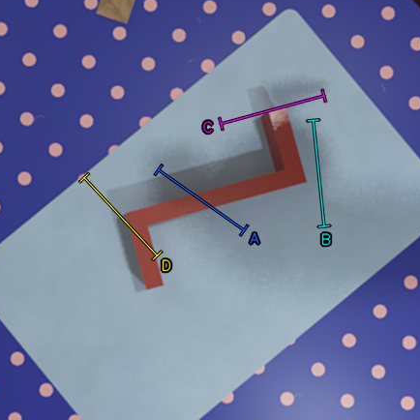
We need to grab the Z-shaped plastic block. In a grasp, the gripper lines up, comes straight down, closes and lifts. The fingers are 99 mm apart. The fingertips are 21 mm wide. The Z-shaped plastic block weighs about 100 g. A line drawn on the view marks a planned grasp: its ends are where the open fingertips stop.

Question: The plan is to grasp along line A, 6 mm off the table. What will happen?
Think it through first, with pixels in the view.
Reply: Open fingertips: (158, 169) and (244, 230)
Way in: clear.
The fingers overlap it by 18 mm from their tips.
Width at the pads: 36 mm
Once gripped, the pads press on it head-on.
Weight: about 100 g
Center of mass: (213, 198), 10 mm horizontally from the middle of where it's gripped
The pads can hold that.
Answer: It's held firmly, and lifts cleanly.
